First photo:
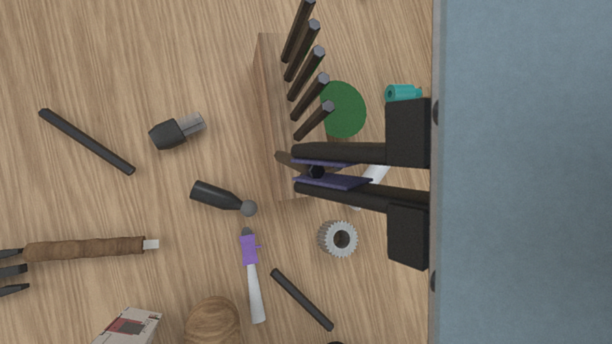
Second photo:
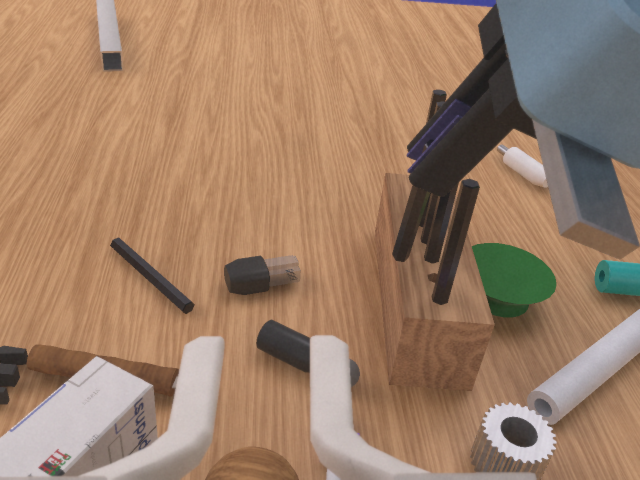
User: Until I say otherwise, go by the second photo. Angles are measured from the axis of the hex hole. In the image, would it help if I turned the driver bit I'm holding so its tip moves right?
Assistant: Yes
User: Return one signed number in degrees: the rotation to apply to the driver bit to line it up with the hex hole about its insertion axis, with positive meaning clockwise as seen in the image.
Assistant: 23
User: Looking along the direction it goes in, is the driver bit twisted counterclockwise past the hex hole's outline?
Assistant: Yes.
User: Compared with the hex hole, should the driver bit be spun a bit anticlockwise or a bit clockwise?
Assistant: clockwise
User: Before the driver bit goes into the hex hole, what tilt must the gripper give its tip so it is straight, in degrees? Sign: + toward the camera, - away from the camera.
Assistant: +16°
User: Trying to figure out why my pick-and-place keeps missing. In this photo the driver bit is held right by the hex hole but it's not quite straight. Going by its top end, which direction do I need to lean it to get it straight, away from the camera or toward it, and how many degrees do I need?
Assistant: Away from the camera, 16°
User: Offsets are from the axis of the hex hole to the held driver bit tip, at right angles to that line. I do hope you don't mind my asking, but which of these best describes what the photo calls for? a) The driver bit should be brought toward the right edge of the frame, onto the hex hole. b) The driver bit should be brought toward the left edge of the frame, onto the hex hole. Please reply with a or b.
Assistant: a
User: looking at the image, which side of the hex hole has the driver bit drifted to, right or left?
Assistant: left
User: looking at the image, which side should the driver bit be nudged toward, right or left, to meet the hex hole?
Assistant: right
